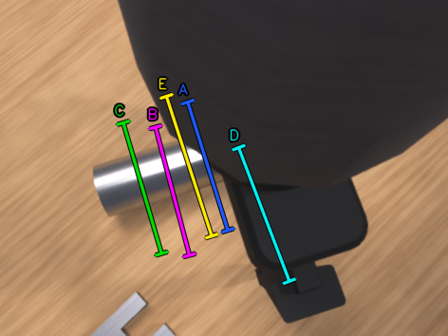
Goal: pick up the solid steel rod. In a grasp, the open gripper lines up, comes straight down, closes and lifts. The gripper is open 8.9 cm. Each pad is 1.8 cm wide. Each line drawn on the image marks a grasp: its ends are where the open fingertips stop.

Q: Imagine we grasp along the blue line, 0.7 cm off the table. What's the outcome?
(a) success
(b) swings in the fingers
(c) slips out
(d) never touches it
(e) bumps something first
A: a
